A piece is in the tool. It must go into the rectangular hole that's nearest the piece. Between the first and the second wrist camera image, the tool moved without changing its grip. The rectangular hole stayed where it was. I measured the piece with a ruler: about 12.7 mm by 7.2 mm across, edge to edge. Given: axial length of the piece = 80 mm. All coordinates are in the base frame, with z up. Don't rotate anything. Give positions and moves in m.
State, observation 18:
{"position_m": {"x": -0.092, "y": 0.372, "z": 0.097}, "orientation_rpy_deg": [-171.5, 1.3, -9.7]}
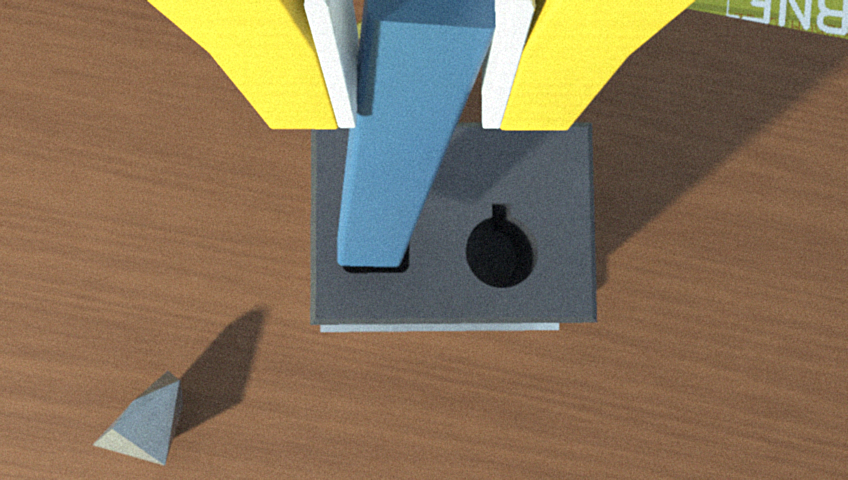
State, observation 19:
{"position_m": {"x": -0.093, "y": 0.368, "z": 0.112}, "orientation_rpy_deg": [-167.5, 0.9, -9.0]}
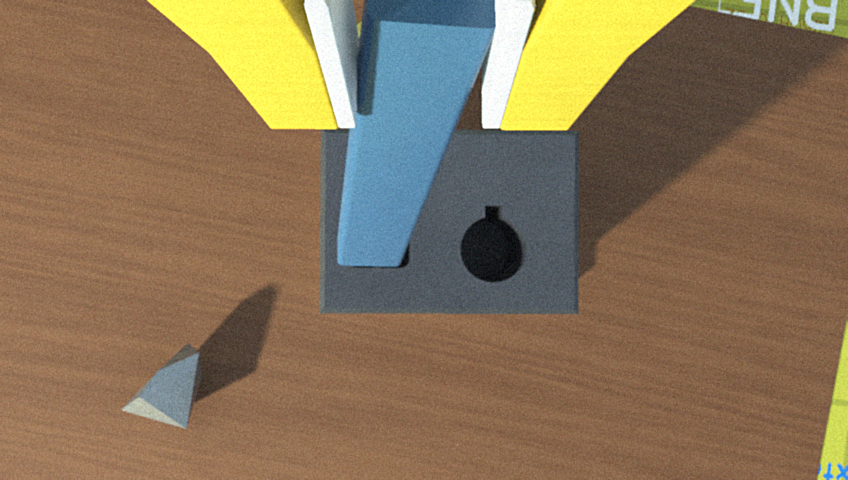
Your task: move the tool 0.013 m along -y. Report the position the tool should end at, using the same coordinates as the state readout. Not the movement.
{"x": -0.093, "y": 0.355, "z": 0.112}
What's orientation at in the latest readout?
[-167.5, 0.9, -9.0]
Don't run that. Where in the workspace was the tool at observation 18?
{"x": -0.092, "y": 0.372, "z": 0.097}
